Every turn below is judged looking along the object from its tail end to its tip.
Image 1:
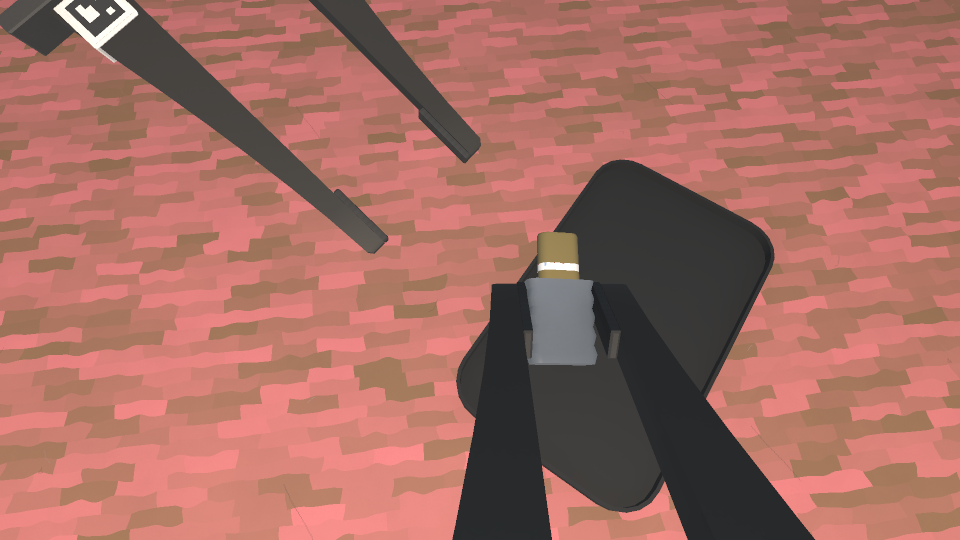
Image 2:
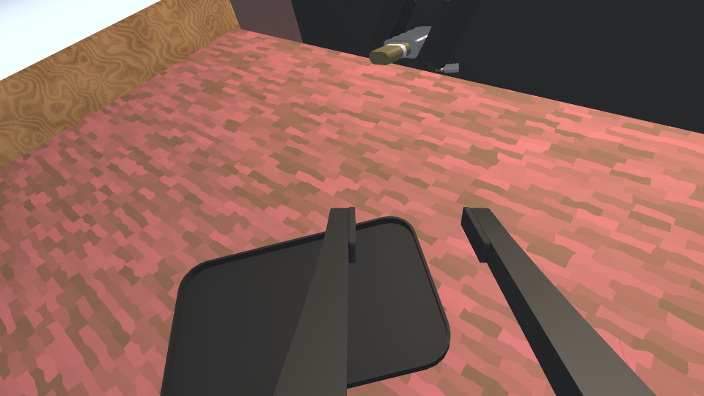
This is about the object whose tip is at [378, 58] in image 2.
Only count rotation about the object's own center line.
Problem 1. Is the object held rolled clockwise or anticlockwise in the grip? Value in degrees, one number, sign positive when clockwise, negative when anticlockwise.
11
